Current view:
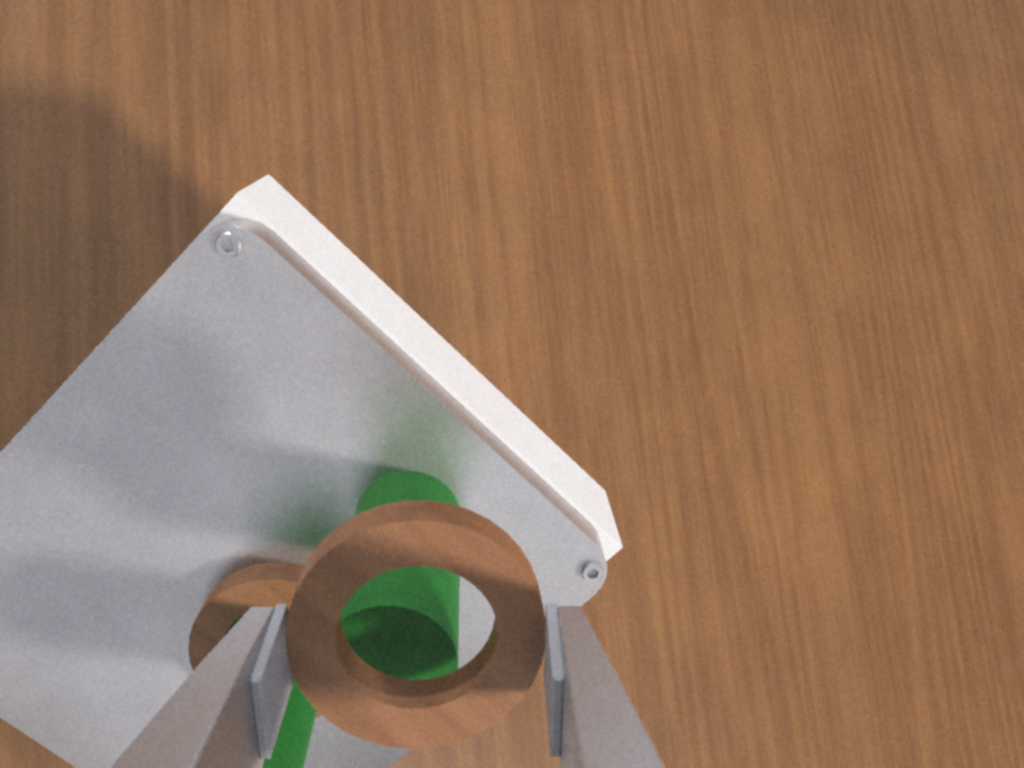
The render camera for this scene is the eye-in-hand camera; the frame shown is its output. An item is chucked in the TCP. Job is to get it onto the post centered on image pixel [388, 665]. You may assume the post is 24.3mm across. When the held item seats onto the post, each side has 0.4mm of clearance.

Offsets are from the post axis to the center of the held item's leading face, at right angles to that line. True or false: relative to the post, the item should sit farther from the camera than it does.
True
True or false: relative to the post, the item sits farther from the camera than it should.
False
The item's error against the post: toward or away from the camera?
Toward
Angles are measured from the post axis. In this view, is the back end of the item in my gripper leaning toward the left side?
No
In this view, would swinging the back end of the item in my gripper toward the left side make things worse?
No
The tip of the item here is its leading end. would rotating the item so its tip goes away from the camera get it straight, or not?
no
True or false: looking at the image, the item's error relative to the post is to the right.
True
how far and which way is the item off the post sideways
4 mm right
